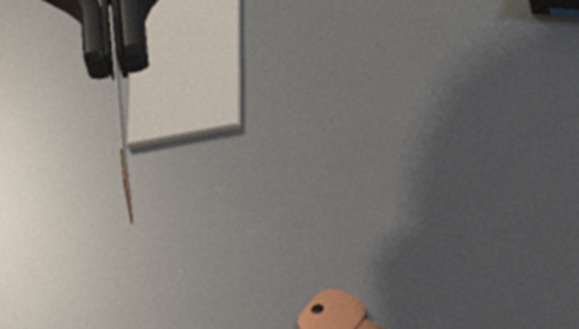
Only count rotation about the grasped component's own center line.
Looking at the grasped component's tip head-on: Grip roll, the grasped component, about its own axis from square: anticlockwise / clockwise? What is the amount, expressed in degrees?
clockwise, 4.8 degrees
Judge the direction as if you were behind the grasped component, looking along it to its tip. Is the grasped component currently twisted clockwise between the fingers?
no
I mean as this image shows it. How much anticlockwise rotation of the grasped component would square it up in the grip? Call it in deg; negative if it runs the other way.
4.8
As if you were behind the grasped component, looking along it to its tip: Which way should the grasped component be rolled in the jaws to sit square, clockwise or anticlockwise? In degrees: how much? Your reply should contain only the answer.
clockwise, 4.8 degrees
